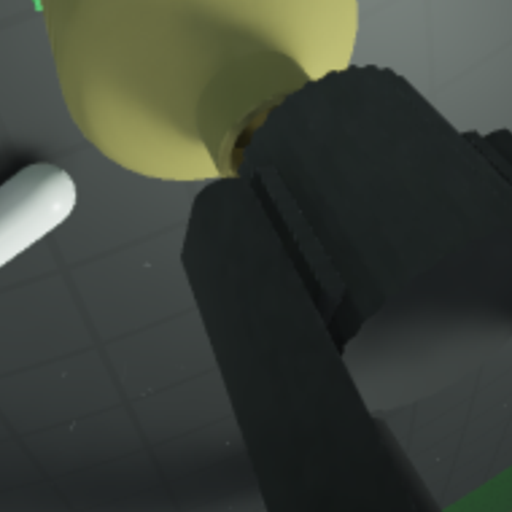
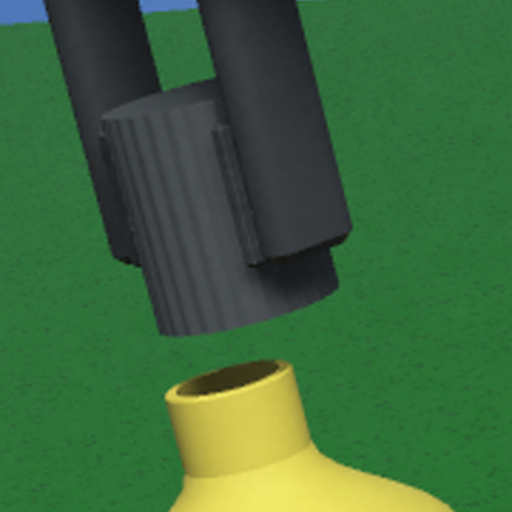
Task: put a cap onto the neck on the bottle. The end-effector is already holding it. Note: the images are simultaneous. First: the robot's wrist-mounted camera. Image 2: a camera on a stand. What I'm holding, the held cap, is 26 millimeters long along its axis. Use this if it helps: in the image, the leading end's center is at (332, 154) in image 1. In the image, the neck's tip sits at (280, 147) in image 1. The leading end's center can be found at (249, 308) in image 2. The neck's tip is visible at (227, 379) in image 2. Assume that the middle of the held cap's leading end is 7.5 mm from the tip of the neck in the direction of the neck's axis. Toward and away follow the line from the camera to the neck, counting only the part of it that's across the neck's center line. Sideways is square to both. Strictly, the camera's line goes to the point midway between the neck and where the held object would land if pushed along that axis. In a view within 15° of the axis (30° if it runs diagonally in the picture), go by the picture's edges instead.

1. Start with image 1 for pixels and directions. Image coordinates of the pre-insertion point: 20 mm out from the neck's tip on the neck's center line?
(354, 263)
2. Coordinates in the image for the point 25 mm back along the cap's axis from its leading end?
(447, 321)
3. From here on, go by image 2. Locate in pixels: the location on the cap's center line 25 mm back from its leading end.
(193, 100)
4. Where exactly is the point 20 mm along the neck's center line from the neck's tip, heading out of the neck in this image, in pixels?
(184, 215)
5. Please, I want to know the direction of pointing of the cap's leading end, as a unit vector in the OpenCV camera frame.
[0.25, 0.94, 0.25]
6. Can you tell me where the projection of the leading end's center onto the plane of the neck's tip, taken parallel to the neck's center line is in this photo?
(265, 369)
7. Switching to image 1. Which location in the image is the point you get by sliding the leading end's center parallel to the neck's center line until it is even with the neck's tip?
(305, 117)
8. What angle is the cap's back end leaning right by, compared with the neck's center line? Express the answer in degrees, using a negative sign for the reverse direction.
-1
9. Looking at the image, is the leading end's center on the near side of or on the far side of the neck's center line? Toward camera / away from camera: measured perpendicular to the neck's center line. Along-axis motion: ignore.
Near side
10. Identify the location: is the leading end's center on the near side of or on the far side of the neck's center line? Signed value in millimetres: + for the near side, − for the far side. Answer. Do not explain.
1.7
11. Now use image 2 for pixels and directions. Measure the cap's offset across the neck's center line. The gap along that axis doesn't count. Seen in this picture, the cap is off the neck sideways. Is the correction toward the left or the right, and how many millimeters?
Toward the left, 4.5 mm
